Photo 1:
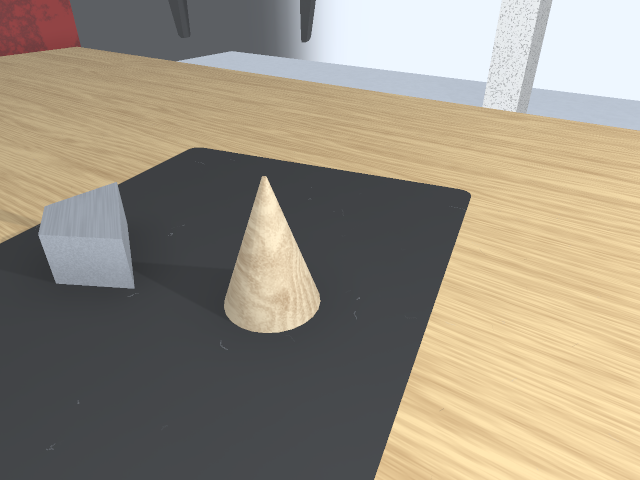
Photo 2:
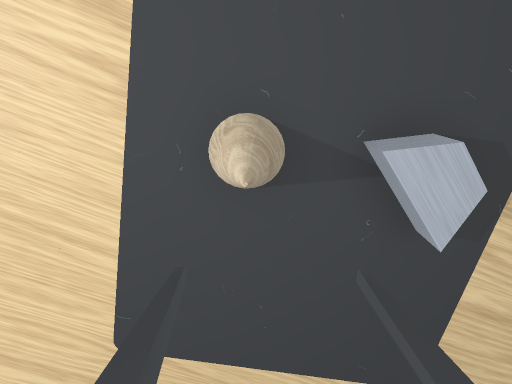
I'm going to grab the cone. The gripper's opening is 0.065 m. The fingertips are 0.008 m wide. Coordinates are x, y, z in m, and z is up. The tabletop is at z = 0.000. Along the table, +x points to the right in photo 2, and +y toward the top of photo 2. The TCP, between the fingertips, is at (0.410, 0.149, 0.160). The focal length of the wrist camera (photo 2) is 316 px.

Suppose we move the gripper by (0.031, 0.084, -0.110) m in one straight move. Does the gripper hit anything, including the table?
No

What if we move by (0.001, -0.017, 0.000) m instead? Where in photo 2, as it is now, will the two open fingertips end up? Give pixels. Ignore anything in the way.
(192, 309) and (355, 312)

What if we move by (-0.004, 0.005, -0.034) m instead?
(191, 223) and (327, 226)

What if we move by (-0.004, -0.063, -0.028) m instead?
(196, 347) and (319, 349)

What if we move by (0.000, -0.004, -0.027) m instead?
(197, 248) and (337, 251)
